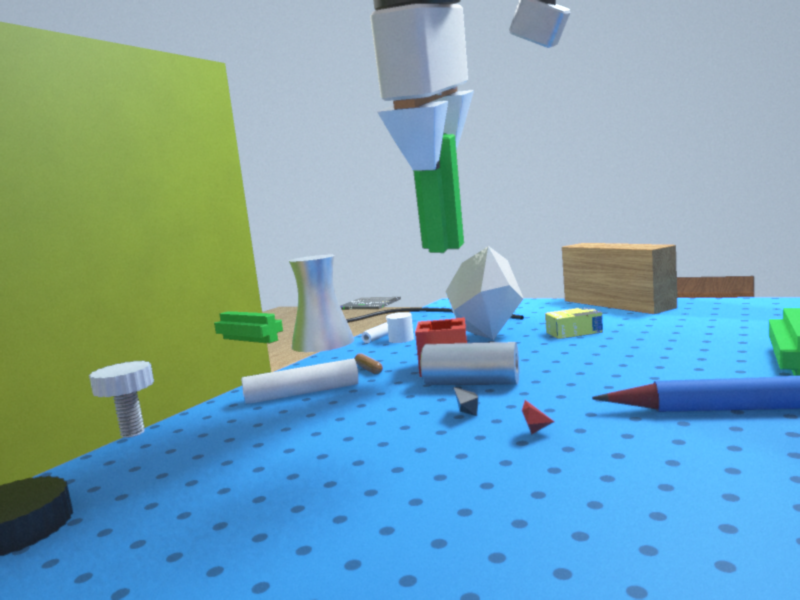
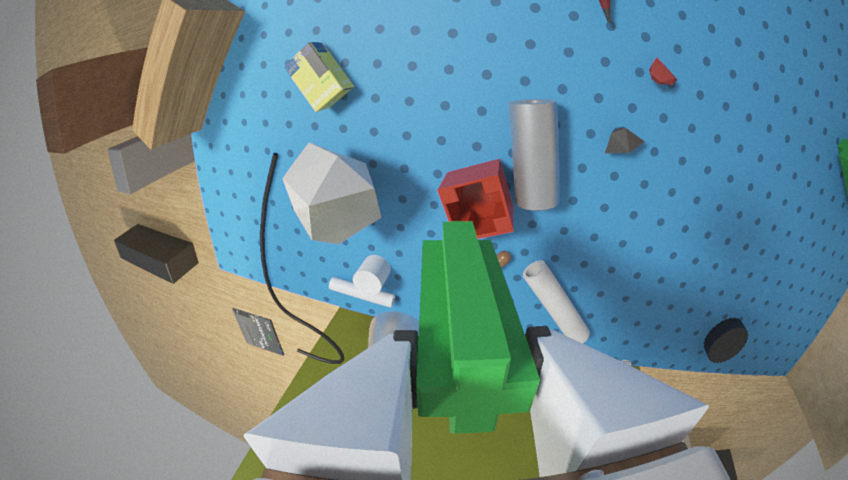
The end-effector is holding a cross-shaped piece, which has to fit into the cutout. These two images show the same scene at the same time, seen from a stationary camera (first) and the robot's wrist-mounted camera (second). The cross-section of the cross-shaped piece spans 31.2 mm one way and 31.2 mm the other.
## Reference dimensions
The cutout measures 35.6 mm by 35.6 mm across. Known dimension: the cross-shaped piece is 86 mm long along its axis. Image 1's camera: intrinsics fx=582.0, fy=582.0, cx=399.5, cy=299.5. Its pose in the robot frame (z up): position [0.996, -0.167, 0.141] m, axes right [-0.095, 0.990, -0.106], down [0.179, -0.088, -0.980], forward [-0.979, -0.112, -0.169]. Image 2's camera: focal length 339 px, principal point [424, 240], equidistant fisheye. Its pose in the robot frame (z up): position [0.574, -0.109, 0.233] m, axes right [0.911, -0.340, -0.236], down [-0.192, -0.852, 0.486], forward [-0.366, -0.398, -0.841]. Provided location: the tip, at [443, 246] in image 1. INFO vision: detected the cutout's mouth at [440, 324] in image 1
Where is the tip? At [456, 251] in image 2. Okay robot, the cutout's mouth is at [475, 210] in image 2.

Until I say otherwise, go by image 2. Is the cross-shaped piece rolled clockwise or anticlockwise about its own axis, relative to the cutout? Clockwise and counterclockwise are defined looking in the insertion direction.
Clockwise
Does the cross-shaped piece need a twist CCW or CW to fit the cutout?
It needs a 19° twist CCW.
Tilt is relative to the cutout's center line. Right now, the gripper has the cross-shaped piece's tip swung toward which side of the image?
Left
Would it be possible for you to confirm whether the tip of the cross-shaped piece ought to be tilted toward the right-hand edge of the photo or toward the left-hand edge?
It ought to be tilted toward the right-hand edge.
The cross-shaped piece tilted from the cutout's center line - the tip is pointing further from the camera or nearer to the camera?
Further
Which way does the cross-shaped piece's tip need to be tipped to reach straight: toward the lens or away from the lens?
Toward the lens, by 7°.
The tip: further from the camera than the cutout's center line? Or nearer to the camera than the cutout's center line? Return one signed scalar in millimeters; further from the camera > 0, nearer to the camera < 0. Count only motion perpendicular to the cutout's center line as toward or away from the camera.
-6.7
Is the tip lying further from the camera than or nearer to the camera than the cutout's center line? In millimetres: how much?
Nearer, 6.7 mm
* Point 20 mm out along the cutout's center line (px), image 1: [438, 300]
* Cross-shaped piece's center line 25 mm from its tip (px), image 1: [440, 216]
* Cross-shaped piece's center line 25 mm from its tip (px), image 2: [460, 279]
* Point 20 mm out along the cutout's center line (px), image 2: [472, 224]
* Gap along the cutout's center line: 63.1 mm
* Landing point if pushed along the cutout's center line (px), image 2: [471, 199]
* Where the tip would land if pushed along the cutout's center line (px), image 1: [450, 323]
